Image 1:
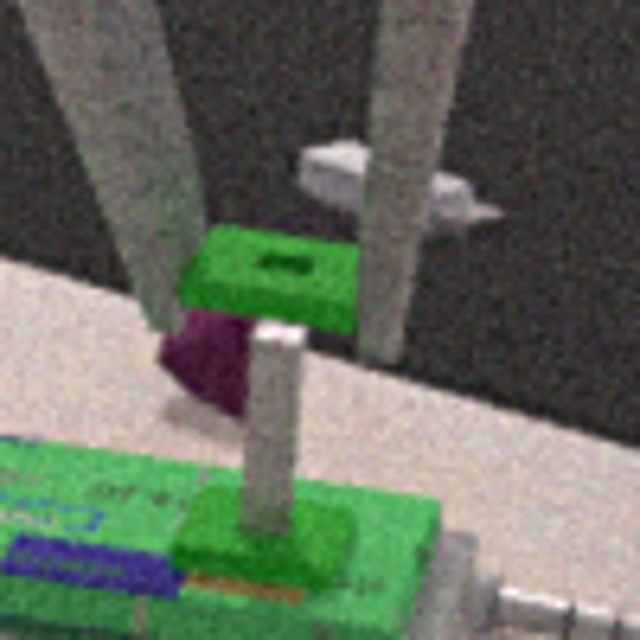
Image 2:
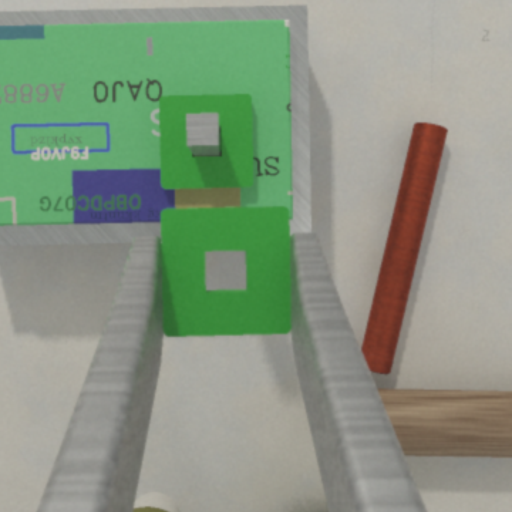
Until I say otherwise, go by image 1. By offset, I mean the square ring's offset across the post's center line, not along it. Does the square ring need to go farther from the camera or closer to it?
Farther from the camera, by 28 mm.
